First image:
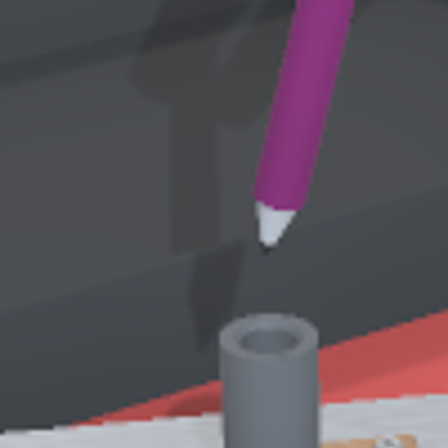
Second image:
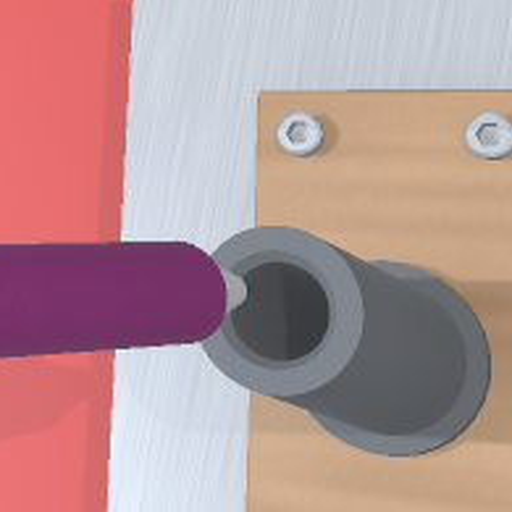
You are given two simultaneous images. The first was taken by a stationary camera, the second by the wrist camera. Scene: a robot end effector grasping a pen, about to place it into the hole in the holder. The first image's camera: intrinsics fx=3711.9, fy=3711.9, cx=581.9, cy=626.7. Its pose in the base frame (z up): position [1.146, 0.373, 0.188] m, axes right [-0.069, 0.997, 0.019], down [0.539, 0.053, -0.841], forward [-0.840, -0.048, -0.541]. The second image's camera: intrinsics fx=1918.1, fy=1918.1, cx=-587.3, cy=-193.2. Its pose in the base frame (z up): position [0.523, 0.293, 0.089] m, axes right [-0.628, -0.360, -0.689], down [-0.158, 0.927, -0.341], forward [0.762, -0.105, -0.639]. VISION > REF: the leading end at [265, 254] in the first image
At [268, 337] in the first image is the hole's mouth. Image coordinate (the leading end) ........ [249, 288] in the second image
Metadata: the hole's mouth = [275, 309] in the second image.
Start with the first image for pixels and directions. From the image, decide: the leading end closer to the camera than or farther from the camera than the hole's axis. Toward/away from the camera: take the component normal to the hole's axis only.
Farther
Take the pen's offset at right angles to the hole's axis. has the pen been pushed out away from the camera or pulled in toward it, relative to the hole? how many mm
pushed out away from the camera, 3 mm
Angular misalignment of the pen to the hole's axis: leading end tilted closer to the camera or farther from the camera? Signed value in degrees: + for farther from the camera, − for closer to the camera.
6.1
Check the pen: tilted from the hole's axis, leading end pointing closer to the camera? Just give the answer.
No
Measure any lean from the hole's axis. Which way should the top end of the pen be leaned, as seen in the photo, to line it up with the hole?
Left
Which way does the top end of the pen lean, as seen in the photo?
Right
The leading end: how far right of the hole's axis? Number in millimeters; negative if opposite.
0
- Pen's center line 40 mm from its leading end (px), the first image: [315, 45]
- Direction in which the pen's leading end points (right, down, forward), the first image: [-0.25, 0.77, 0.59]
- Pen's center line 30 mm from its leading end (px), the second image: [55, 298]
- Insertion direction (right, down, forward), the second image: [0.69, 0.34, 0.64]
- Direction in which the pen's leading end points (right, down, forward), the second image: [0.80, 0.12, 0.59]
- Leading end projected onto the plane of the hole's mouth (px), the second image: [308, 314]
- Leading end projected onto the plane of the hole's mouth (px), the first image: [267, 328]
